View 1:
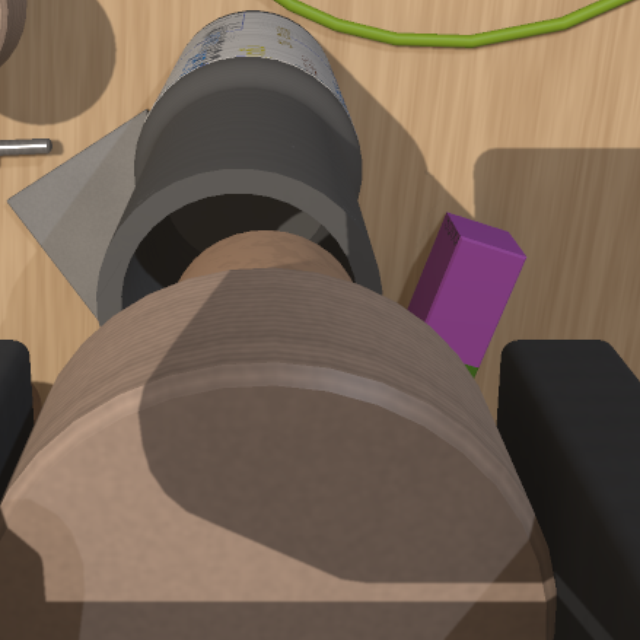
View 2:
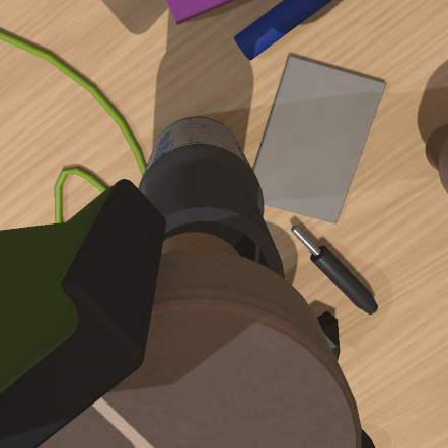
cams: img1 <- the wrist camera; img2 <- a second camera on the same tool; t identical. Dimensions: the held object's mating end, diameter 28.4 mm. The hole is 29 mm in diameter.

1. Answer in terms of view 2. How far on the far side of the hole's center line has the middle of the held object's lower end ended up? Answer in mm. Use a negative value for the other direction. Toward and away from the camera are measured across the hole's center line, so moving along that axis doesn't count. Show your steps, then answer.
View 2: tip at (194, 282), hole at (204, 284)
View 1: tip at (265, 319), hole at (239, 305)
Let g be the gap along the axis, d the offset away from view 2's camera, and s the offset to the right in view 2
s ≈ -2.1 mm
In view 2 it looks -0.5 mm out along the axis: 0.47 g + 0.88 d + 0.02 s = -0.5
In view 1 it looks 1.4 mm out along the axis: 0.47 g - 0.51 d + 0.72 s = 1.4
Solving: g = 3.6 mm, d = -2.4 mm
So: -2.4
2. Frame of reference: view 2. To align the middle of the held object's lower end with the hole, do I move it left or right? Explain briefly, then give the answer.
Tip at (194, 282), hole at (204, 284)
Gap along the axis ≈ 3.5 mm
Pushed straight in, it lands at (194, 274)
Its miss has a component of 9.5 px left
Scale that way ≈ 4.62 px/mm
Offset = 9.5 / 4.62 = 2.1 mm
So: right
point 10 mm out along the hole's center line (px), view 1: (236, 348)
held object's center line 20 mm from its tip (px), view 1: (265, 424)
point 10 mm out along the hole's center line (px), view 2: (205, 309)
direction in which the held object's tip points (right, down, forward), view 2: [-0.01, -0.19, 0.98]
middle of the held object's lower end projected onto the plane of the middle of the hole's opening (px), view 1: (265, 304)
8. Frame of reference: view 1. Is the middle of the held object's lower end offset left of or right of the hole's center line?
right
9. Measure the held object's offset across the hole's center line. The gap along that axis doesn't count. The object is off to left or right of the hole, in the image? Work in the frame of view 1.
Right
